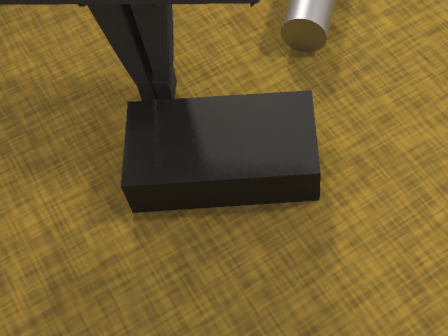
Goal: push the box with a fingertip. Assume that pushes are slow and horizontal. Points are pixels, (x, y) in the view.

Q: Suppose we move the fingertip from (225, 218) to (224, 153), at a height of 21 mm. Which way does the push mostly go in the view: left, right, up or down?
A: up

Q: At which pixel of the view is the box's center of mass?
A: (223, 150)

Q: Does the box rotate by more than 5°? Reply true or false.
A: false
